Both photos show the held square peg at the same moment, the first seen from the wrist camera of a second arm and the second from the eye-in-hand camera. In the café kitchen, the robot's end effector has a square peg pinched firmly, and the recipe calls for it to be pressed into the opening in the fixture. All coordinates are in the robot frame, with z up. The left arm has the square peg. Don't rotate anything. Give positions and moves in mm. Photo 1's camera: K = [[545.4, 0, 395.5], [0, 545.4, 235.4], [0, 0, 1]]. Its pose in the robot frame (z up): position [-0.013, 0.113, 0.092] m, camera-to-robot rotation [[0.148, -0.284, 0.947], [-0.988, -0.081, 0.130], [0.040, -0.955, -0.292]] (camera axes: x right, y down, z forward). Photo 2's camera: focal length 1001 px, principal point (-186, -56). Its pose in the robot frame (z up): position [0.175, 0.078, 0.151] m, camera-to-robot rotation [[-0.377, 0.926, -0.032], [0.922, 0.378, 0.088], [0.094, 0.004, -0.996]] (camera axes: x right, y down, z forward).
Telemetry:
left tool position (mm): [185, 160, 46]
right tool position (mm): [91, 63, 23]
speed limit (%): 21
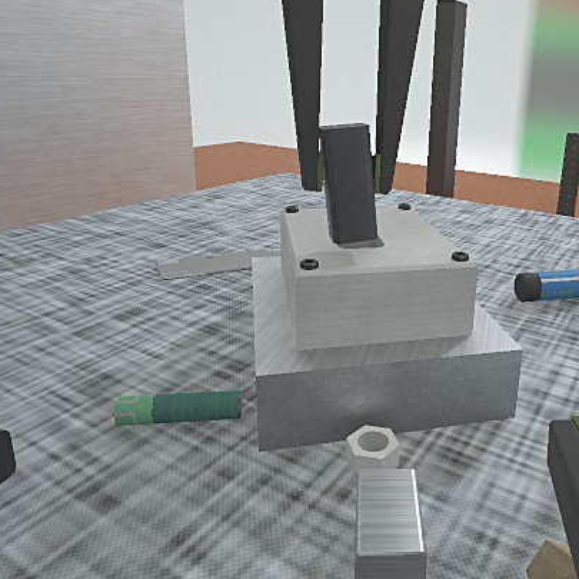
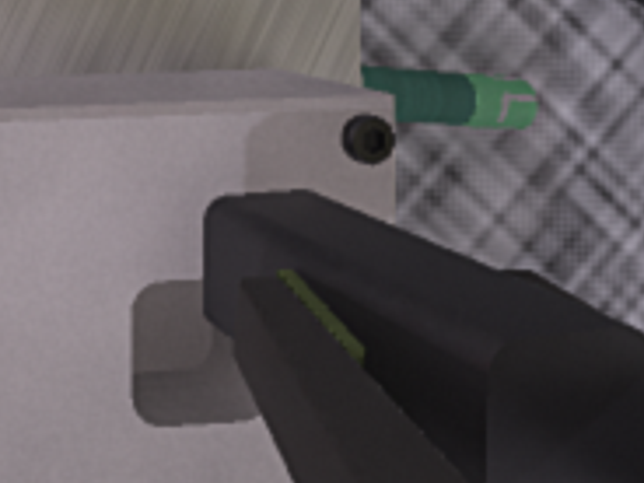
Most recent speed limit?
21%

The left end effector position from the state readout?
[185, 160, 46]

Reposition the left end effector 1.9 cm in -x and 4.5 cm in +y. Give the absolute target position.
[166, 205, 46]
